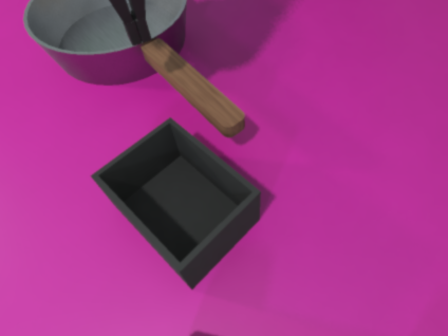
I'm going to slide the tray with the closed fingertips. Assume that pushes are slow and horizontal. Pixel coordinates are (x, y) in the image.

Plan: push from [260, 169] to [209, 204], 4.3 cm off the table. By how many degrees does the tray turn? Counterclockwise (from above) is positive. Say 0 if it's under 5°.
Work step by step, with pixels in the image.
In the image, it goes mostly left.
The center of mass is at [181, 202]. Projected to the push's height, it's at [176, 189].
The push's line passes below the center of mass.
Pushing left, below the center of mass, turns it clockwise.
Answer: -26
